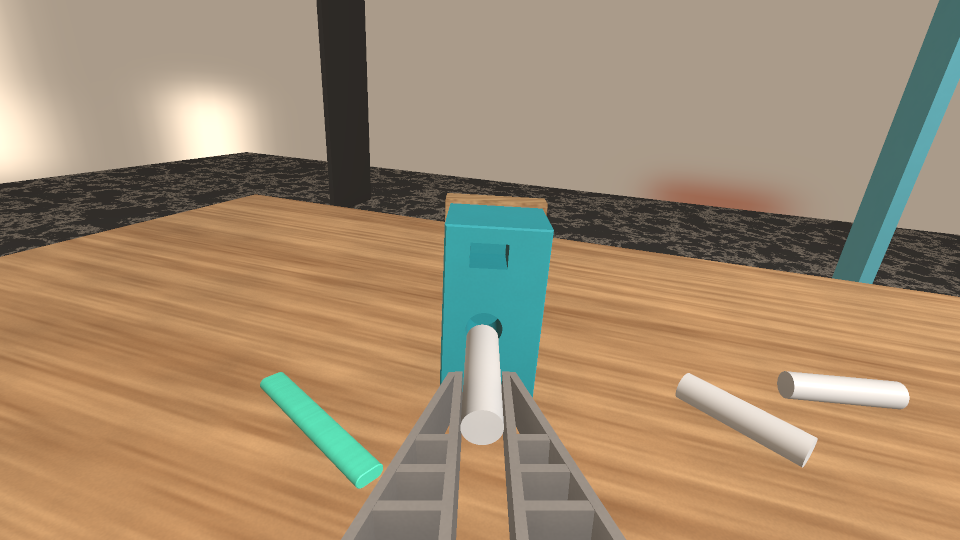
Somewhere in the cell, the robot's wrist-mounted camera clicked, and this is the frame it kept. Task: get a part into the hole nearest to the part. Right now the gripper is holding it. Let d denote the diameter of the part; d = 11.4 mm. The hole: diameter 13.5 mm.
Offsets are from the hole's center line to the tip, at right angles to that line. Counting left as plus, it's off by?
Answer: 0.6 mm
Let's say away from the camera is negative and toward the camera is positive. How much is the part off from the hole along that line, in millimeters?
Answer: -0.8 mm
